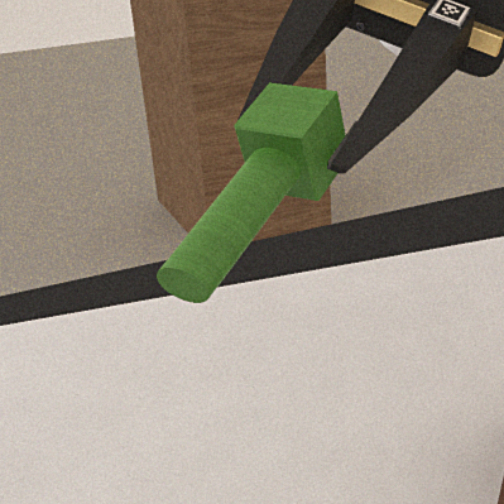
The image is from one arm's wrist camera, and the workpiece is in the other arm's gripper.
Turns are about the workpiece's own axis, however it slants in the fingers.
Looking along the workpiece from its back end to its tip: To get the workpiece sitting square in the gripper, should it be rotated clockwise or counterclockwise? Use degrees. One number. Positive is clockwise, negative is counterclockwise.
-17
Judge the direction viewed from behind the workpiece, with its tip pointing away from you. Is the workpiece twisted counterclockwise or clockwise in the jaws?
clockwise
